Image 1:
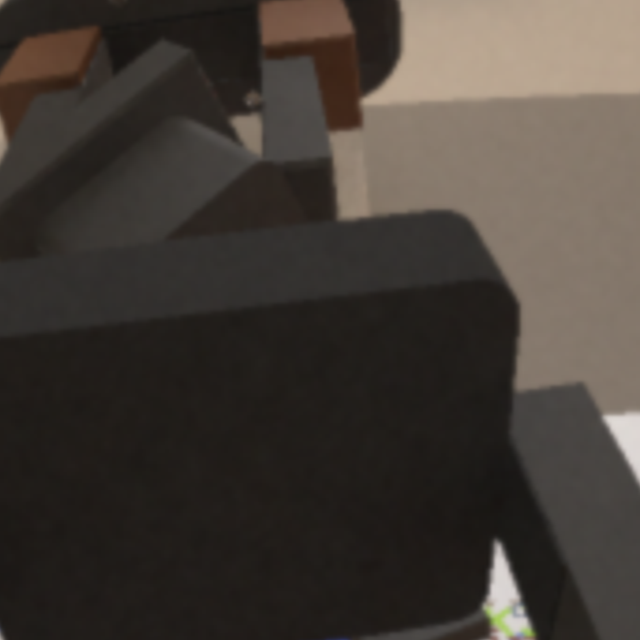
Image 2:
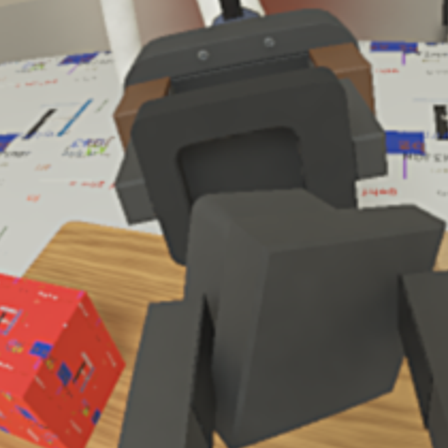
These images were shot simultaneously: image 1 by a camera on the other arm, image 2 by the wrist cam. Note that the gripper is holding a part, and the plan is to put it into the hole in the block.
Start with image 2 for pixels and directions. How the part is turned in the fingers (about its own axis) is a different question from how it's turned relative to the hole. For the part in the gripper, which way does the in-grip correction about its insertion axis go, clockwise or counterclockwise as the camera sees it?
counterclockwise
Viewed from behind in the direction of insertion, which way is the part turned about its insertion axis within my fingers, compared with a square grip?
Clockwise
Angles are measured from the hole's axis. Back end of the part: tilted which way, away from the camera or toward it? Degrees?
Toward the camera, 3°
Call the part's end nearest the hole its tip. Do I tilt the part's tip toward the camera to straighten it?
Yes.
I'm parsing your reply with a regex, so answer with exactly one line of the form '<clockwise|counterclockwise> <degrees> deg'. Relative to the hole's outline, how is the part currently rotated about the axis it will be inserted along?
clockwise 22 deg
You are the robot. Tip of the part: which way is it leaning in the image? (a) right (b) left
b
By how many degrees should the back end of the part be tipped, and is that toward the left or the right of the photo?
28°, toward the left.
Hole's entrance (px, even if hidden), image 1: (242, 443)
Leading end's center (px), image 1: (233, 299)
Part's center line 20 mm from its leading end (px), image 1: (174, 254)
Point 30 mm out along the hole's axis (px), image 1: (228, 320)
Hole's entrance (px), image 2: (246, 191)
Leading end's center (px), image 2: (246, 253)
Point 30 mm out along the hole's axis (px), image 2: (250, 243)
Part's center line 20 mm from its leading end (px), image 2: (288, 289)
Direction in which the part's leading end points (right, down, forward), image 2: [-0.60, -0.40, 0.70]
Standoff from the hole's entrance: 35 mm
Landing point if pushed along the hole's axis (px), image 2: (242, 190)
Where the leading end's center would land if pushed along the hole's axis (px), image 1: (251, 439)
